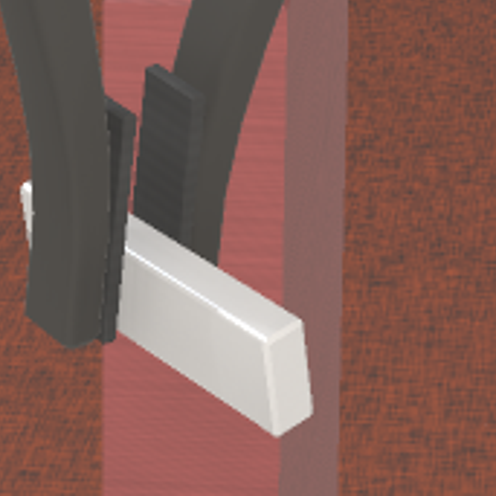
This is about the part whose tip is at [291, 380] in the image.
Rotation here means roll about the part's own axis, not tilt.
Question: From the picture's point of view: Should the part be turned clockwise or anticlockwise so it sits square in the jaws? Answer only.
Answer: clockwise
